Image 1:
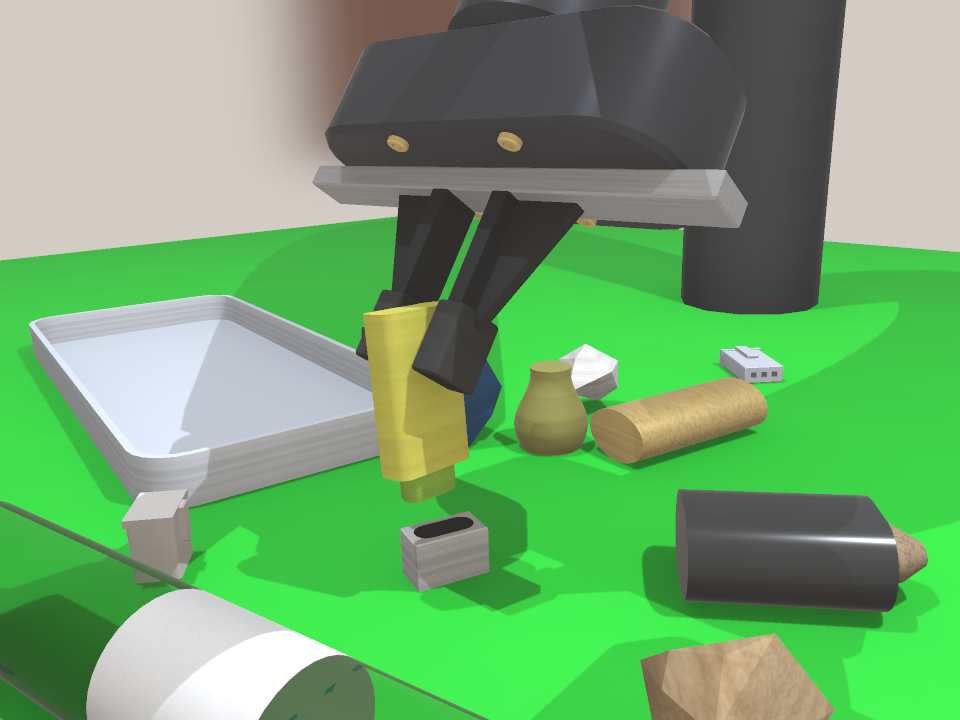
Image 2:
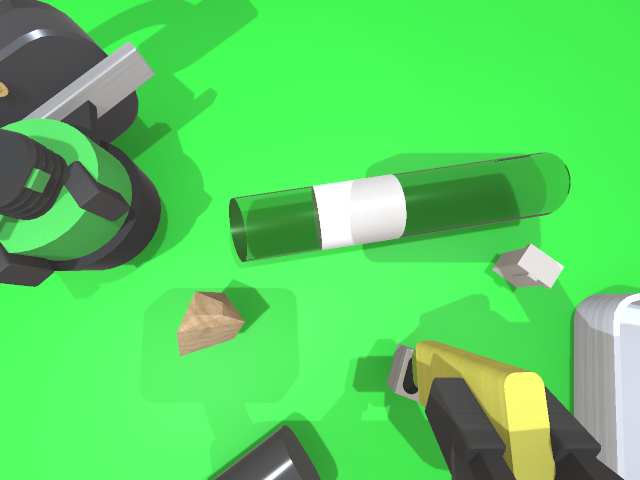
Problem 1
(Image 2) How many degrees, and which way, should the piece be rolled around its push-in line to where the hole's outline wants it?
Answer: 20° clockwise.
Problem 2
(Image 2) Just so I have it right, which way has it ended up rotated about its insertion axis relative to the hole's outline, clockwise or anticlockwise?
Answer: Anticlockwise
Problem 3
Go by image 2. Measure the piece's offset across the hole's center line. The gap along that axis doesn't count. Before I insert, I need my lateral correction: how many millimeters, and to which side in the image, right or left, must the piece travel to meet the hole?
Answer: 2 mm, right
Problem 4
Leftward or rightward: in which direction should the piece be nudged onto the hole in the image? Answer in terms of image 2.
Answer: Rightward
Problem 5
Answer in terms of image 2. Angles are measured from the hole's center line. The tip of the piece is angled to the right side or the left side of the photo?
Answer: It is angled to the left side.
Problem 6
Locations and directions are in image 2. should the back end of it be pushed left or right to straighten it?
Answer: left
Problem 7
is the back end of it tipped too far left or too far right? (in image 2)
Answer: right
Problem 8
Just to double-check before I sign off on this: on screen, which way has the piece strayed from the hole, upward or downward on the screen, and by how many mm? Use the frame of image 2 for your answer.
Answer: Upward, 5 mm
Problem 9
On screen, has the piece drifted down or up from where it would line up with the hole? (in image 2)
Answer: Up
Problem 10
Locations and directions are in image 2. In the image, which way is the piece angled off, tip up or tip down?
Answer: Tip up
